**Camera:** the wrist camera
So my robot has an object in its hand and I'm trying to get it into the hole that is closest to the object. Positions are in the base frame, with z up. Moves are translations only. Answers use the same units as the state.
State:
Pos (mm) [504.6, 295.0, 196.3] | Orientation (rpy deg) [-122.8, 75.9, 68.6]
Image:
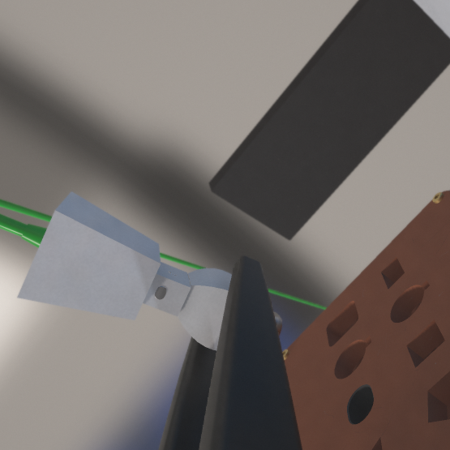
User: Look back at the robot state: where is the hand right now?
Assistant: [504.6, 295.0, 196.3]

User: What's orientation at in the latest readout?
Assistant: [-122.8, 75.9, 68.6]

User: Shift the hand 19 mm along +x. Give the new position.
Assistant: [523.6, 295.0, 196.3]
